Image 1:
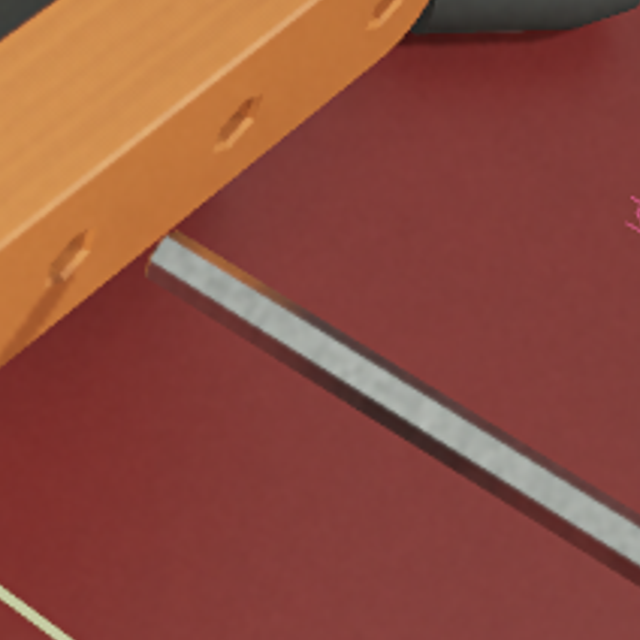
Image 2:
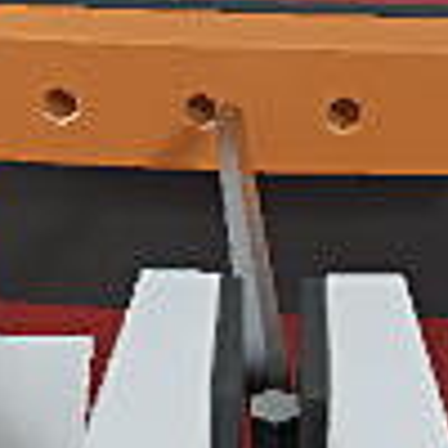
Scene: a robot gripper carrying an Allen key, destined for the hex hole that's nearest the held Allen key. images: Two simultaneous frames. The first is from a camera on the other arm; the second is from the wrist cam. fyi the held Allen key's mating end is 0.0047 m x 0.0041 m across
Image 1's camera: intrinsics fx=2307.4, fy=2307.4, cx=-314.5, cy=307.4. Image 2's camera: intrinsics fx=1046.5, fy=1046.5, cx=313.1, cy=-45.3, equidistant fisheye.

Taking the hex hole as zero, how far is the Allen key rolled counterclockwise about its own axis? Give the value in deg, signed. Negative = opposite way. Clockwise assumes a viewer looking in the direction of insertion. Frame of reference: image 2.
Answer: 0
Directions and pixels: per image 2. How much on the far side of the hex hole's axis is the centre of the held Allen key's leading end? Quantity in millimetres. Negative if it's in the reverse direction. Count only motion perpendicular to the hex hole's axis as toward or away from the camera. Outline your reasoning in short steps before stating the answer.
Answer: Image 2: leading end at (228, 114), hex hole at (200, 111)
Image 1: leading end at (158, 252), hex hole at (70, 257)
Let g be the gap along the axis, d the offset away from image 2's camera, and s the offset to the right in image 2
s ≈ 4.2 mm
In image 2 it looks -0.3 mm out along the axis: 0.42 g + 0.91 d - 0.03 s = -0.3
In image 1 it looks 5.3 mm out along the axis: 0.95 g + 0.23 d + 0.21 s = 5.3
Solving: g = 5.3 mm, d = -2.6 mm
Answer: -2.6
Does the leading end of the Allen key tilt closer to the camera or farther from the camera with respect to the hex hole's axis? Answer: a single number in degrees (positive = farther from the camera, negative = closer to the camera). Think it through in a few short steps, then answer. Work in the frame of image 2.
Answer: Leading end at (228, 114)
50 mm back along its center line: (253, 293)
If it were straight, that would be at (203, 309)
The difference has a component of 21.4 px closer to the camera
At about 7.68 px/mm, that's 21.4 / 7.68 = 2.8 mm
Its back end leans asin(2.8 / 50) = 3° that way, so its leading end points farther from the camera
Answer: 3
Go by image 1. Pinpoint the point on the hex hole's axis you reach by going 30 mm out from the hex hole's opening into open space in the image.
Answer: (354, 487)
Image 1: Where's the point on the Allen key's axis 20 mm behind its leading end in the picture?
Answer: (367, 381)
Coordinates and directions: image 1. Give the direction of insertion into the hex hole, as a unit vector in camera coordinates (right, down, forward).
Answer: [-0.68, -0.61, 0.41]
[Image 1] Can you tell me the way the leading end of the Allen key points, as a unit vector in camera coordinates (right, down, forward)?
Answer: [-0.75, -0.53, 0.40]
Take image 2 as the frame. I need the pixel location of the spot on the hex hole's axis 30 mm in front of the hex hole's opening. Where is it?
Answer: (182, 208)
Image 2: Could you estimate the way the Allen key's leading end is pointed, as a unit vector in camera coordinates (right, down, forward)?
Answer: [-0.13, -0.23, 0.96]
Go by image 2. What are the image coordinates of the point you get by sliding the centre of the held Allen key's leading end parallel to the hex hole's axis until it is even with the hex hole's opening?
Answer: (230, 100)
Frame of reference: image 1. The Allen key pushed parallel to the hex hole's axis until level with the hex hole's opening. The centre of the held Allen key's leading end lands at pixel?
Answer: (110, 214)
